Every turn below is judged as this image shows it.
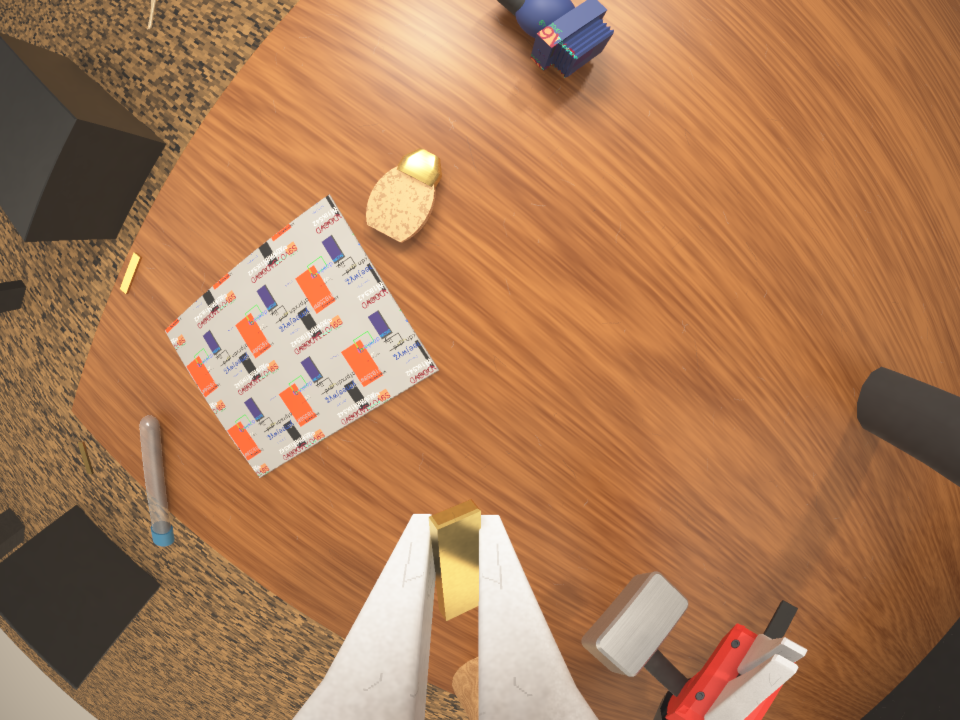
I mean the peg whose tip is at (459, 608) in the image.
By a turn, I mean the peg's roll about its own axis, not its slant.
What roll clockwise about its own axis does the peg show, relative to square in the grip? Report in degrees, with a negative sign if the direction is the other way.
-31
